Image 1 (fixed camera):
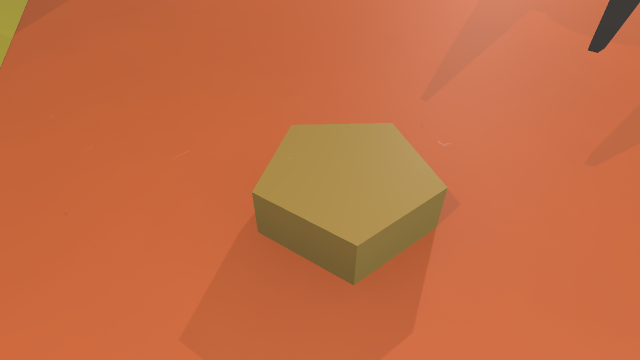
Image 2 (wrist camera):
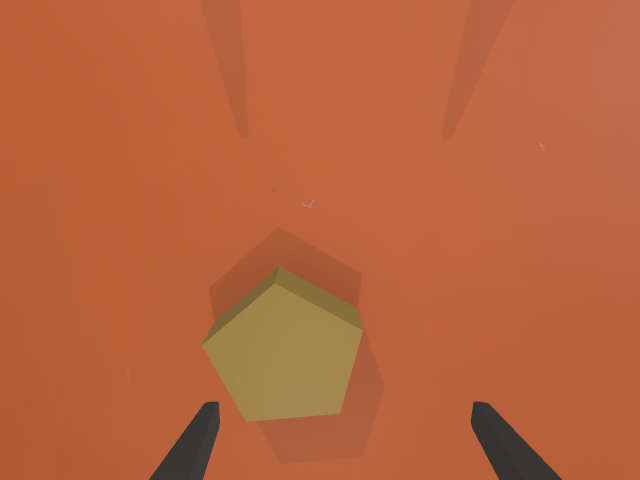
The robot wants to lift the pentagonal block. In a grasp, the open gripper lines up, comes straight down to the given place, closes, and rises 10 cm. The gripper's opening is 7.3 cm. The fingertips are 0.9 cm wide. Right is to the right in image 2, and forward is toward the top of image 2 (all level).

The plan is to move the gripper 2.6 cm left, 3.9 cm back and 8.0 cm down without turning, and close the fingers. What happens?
It's held firmly, and lifts cleanly.

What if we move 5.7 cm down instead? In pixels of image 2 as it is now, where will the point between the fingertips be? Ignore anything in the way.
[335, 319]
